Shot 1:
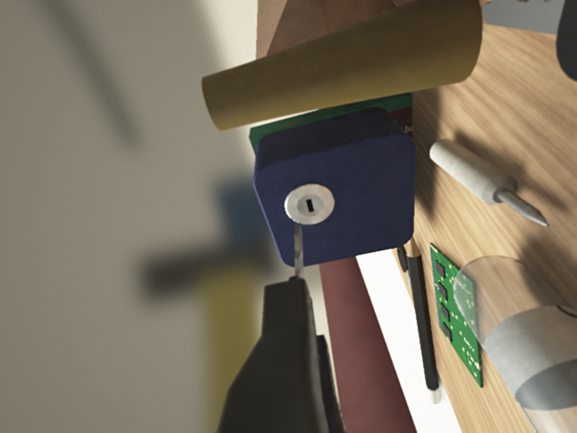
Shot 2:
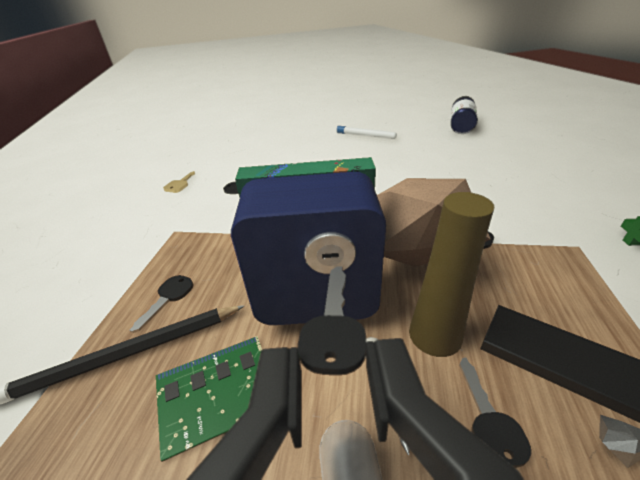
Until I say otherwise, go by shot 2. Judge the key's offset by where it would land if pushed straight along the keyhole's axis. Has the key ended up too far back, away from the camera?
No
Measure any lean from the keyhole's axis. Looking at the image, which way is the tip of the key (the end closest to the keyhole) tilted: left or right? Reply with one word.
right
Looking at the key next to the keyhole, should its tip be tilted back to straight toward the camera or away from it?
Its tip should be tilted back toward the camera.
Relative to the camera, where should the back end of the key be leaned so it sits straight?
Away from the camera
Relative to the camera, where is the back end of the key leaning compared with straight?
Toward the camera
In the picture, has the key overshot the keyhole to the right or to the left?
It has overshot to the right.
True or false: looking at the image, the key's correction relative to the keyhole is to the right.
False
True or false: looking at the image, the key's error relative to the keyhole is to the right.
True
